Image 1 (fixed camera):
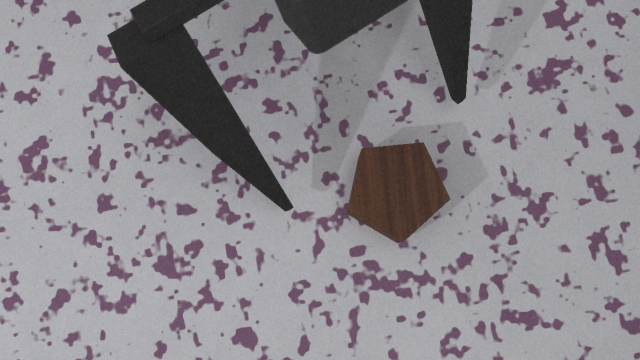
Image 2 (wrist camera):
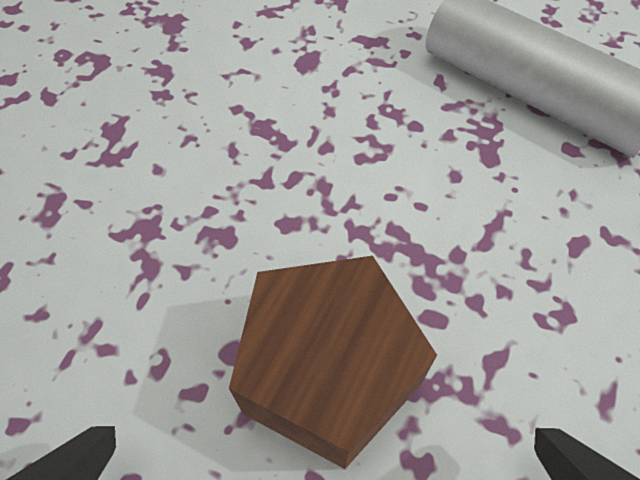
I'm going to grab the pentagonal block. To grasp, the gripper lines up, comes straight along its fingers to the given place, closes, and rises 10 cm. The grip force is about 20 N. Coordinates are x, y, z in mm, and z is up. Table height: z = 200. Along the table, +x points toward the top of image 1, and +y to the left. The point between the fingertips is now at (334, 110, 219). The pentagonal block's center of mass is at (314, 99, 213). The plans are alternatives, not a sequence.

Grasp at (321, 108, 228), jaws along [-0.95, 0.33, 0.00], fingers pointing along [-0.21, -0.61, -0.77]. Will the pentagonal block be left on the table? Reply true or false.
true

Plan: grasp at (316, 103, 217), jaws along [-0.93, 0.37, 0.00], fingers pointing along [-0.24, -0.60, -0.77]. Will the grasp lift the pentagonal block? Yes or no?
Yes

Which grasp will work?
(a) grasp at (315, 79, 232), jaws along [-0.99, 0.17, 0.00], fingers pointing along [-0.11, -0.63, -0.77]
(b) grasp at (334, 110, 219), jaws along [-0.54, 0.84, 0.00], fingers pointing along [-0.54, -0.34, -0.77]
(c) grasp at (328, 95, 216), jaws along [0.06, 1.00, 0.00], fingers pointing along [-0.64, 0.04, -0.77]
(c)

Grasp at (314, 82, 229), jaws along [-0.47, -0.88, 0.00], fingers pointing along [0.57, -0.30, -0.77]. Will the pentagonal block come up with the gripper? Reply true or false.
false

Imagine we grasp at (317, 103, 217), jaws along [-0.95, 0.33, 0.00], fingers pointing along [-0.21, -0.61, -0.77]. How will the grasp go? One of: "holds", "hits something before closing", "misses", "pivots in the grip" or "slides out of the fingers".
holds

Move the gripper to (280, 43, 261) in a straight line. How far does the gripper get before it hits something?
All the way

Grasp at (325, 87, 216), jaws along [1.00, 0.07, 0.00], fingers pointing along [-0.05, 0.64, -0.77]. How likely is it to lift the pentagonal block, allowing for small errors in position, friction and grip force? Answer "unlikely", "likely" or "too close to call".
too close to call

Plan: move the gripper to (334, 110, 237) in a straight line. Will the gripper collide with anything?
No.

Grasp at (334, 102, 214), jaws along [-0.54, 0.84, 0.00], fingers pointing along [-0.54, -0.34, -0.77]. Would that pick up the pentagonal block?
No

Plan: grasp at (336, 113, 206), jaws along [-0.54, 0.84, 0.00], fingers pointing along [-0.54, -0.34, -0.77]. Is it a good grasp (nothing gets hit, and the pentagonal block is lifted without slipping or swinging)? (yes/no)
no
